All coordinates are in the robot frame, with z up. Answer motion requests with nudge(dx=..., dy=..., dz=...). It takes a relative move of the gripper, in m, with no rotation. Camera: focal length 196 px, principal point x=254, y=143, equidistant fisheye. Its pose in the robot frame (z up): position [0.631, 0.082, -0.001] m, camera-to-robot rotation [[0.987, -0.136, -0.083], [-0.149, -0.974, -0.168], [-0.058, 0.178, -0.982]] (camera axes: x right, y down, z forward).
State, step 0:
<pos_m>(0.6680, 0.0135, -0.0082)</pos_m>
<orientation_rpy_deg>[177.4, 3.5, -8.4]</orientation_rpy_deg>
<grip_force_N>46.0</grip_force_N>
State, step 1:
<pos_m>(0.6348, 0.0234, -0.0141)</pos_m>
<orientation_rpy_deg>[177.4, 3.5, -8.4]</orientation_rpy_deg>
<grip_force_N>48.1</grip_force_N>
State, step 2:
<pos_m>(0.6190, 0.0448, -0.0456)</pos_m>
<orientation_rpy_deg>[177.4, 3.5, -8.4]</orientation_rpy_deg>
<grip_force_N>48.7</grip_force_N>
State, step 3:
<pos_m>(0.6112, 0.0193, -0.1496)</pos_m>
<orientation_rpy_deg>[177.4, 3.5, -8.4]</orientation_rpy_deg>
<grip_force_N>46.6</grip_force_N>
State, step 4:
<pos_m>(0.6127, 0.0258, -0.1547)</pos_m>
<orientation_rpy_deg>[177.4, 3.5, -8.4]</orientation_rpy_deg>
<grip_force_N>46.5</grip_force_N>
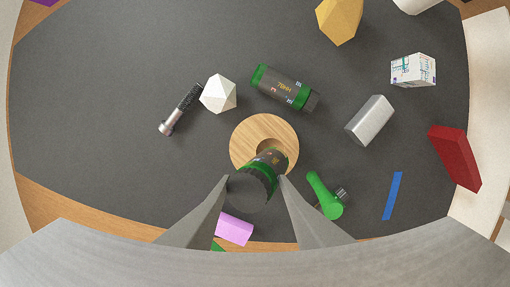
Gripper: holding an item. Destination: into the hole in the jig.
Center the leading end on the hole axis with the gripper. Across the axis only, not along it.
nudge(dx=-0.0024, dy=0.0043, dz=0.0000)
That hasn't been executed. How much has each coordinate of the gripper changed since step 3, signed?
(0.0015, 0.0065, -0.0051)
